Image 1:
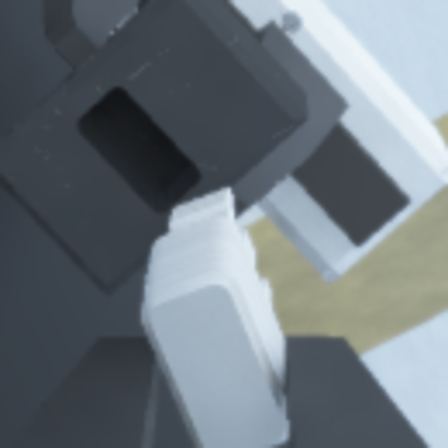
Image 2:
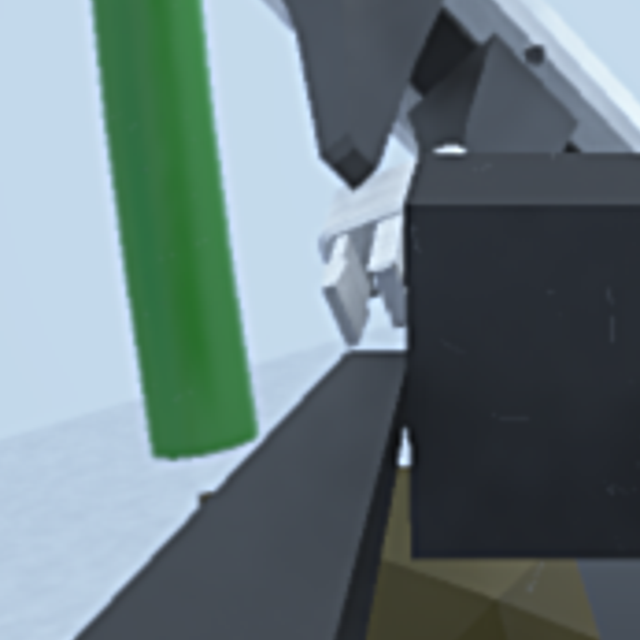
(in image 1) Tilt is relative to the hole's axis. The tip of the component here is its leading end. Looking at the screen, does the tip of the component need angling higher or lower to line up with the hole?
Lower
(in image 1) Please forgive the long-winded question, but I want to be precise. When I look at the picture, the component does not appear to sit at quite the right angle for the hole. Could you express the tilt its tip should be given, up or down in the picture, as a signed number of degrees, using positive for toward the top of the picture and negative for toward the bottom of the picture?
-2°
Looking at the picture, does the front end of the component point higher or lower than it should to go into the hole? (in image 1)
higher
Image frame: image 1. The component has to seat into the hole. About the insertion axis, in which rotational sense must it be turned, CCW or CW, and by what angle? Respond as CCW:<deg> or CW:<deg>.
CCW:21
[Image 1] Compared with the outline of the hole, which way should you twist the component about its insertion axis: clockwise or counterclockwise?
Twist it counterclockwise.
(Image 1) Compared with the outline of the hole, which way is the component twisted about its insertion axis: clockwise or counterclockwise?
It's twisted clockwise.
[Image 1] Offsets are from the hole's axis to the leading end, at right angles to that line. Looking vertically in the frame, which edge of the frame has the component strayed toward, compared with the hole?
The bottom edge
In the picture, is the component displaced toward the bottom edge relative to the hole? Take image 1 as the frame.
Yes
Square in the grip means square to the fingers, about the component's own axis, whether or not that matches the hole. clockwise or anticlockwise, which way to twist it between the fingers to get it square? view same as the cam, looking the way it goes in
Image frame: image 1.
clockwise
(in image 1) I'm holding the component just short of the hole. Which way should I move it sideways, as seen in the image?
Left.
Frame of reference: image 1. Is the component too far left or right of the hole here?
right
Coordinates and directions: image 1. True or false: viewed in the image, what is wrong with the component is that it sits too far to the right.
True
